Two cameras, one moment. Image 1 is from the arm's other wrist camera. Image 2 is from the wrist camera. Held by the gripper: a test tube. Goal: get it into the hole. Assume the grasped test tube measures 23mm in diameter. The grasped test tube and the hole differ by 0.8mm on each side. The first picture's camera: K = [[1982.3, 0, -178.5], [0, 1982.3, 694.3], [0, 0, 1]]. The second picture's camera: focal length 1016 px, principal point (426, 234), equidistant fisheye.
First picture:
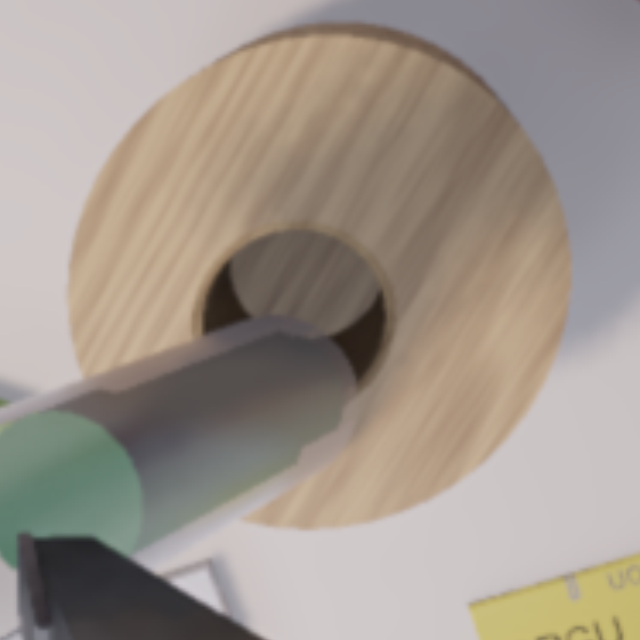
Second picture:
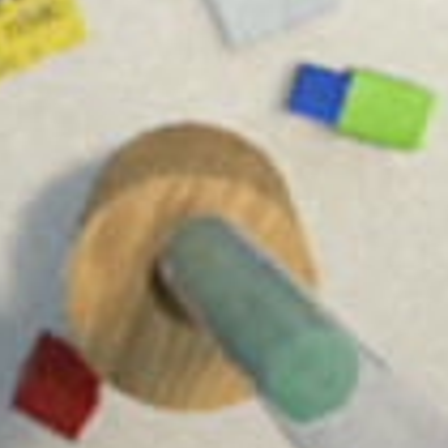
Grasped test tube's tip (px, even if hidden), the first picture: (276, 399)
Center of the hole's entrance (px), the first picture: (292, 322)
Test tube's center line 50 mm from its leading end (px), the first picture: (132, 466)
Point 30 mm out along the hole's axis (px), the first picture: (281, 363)
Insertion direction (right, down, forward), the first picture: [0.26, -0.34, 0.90]
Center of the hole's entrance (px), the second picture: (198, 284)
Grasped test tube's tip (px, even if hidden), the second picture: (201, 251)
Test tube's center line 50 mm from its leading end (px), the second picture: (274, 333)
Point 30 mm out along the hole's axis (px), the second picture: (200, 333)
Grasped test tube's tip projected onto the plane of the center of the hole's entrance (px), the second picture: (201, 247)
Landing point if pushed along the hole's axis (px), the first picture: (278, 394)
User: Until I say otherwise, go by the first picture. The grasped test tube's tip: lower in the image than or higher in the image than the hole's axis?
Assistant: Lower
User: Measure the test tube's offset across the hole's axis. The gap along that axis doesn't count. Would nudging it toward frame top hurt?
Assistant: No
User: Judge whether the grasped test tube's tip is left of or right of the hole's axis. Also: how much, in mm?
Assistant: Left, 1.1 mm
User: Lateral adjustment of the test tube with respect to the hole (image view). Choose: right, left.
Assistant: Right
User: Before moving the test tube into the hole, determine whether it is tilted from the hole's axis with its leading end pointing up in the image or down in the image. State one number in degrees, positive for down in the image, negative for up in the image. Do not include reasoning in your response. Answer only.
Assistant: +1
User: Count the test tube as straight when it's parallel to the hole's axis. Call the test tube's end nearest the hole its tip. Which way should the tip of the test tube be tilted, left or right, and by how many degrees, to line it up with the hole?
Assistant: Left, 16 degrees
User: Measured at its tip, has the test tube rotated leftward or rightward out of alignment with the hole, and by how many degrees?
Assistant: Rightward, 16°
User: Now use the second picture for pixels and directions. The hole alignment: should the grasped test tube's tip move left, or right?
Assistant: Left
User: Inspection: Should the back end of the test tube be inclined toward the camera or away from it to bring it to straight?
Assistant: The back end should be inclined 2° toward the camera.
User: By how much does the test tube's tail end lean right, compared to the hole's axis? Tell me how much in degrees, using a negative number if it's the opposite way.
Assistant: +16
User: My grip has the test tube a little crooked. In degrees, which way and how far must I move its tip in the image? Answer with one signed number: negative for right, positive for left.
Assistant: -16°
